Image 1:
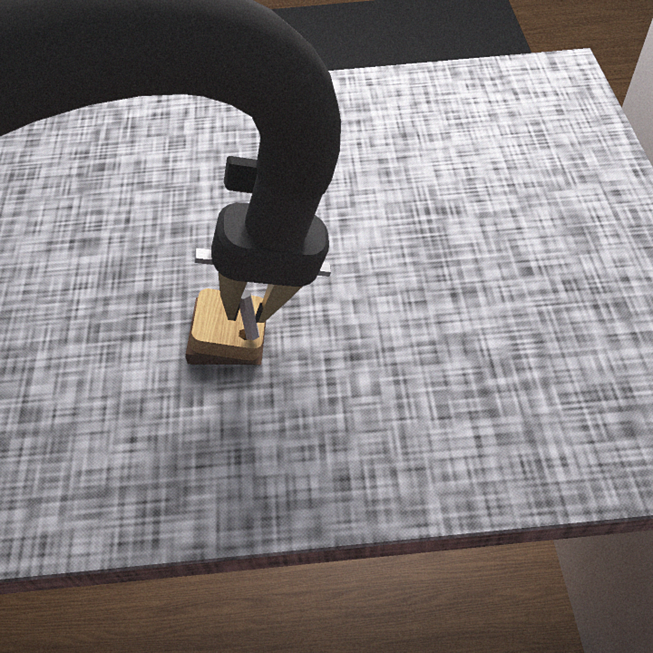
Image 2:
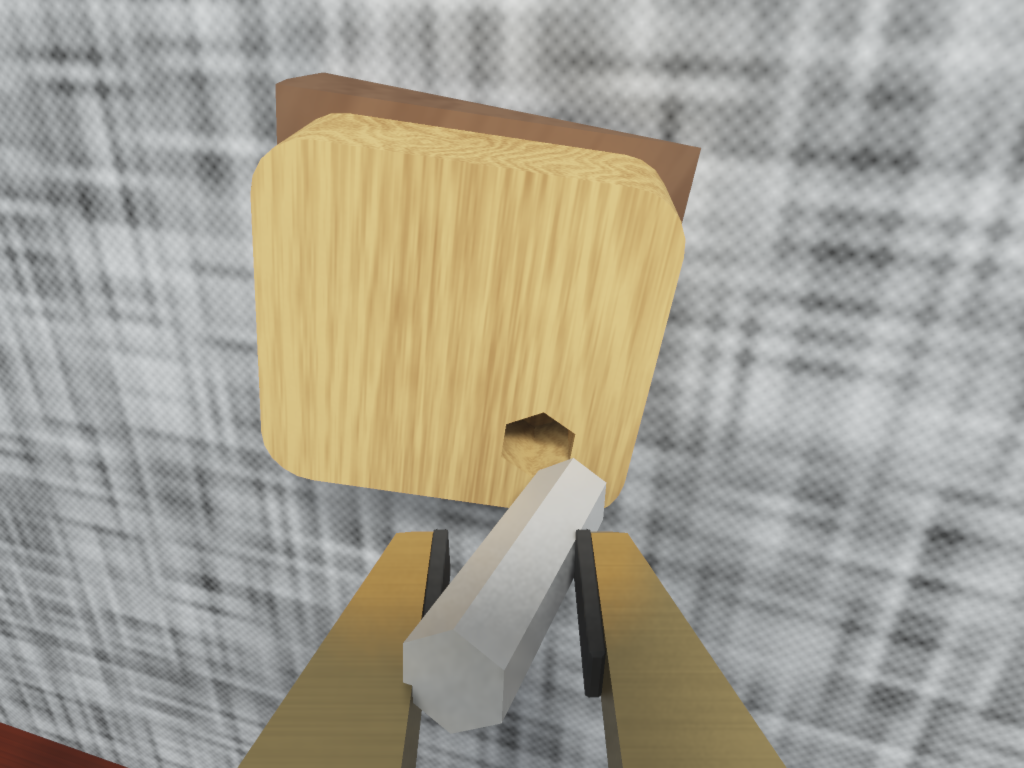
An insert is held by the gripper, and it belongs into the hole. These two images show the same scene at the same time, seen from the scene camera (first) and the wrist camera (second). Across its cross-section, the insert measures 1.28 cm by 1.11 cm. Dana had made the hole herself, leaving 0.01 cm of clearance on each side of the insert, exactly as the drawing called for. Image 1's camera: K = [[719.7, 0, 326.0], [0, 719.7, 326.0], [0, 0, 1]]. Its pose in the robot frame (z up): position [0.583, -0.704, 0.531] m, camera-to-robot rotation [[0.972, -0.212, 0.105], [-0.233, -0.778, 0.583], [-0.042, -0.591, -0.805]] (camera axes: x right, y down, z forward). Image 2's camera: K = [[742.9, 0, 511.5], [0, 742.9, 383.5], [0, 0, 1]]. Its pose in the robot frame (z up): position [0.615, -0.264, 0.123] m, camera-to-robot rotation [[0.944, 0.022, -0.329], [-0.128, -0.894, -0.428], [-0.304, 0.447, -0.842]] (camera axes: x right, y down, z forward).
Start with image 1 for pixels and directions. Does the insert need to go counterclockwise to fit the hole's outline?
No

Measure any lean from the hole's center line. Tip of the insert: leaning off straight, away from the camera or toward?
Toward

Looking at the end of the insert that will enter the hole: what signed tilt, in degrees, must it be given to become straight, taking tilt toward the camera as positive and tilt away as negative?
-9.5°

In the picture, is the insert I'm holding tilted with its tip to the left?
No

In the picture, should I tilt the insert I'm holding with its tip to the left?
Yes

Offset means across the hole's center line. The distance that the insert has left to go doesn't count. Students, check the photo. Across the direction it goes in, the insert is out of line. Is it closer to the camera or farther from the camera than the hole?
Closer

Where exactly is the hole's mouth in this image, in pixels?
(245, 334)

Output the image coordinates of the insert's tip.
(252, 335)

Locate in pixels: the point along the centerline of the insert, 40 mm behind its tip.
(245, 300)

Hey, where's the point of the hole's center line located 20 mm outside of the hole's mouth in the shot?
(248, 321)

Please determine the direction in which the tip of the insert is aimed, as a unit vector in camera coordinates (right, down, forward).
[0.09, 0.73, 0.68]

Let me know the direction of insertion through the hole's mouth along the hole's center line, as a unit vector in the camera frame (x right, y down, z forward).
[-0.21, 0.57, 0.79]

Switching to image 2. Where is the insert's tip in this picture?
(570, 494)

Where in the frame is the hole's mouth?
(537, 445)

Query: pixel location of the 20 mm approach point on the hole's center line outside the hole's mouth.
(533, 526)

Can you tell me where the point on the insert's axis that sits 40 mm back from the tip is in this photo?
(478, 640)

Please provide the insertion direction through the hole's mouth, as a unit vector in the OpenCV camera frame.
[0.06, -0.50, 0.87]

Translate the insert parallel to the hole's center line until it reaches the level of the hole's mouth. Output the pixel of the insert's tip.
(570, 472)

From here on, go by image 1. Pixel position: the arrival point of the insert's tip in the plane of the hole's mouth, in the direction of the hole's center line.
(252, 339)

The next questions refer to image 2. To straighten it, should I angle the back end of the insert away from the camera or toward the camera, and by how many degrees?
Away from the camera, 13.3 degrees

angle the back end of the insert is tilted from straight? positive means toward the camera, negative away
+13.3°

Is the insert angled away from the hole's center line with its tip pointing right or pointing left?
right
